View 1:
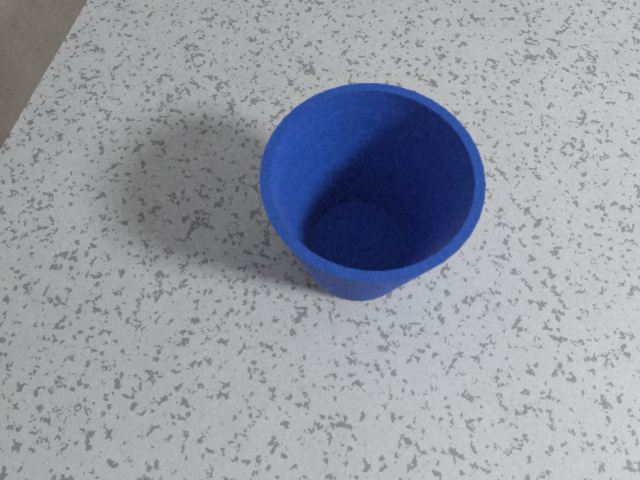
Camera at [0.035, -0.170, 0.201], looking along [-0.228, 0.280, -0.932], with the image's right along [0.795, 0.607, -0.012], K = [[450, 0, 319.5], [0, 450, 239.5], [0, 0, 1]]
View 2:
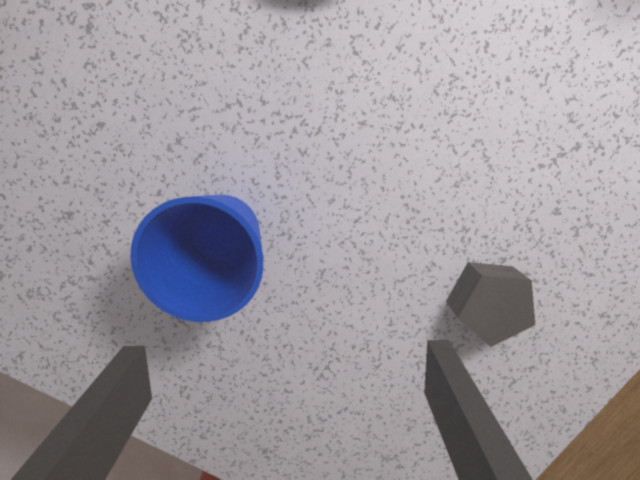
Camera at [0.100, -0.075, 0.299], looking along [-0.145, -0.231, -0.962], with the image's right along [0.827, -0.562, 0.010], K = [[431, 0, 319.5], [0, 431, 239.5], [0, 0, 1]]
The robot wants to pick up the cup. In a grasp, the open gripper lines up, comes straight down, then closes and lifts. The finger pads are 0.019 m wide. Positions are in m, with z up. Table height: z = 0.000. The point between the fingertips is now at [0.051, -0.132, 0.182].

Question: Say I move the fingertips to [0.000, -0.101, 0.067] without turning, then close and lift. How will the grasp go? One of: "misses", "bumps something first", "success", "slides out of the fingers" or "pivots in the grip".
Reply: success

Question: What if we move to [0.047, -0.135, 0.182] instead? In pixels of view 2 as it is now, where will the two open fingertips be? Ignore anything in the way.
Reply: [146, 386] and [418, 381]

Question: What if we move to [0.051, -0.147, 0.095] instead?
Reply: [232, 296] and [398, 293]
